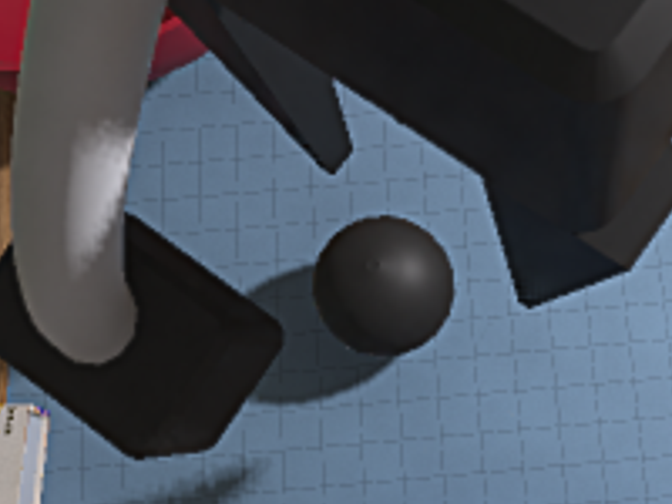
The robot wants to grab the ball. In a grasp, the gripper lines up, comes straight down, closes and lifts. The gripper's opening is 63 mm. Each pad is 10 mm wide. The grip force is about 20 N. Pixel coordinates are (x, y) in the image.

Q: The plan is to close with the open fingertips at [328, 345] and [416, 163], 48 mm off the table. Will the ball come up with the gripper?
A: No.
